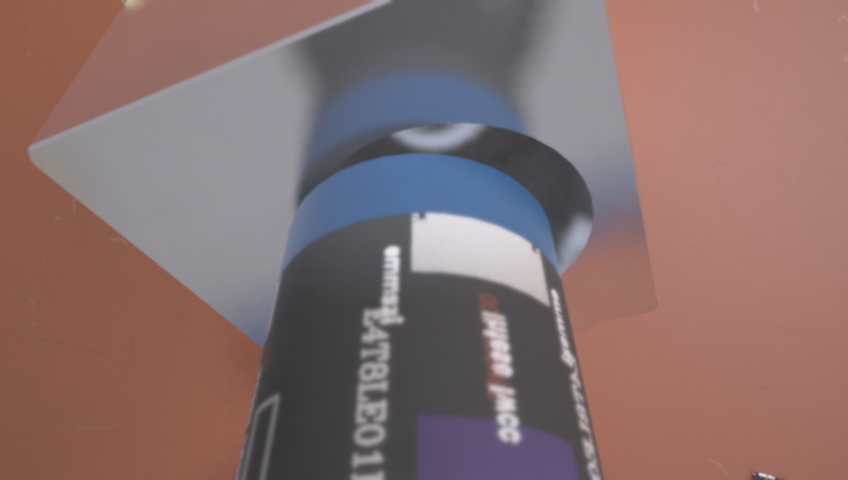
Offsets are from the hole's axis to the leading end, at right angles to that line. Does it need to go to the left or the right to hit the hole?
right
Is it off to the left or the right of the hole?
left
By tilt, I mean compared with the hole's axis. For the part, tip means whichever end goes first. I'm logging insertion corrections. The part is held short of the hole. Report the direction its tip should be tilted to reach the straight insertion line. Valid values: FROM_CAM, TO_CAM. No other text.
TO_CAM
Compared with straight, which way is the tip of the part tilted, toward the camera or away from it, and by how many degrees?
Away from the camera, 2°
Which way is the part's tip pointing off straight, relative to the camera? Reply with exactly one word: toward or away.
away
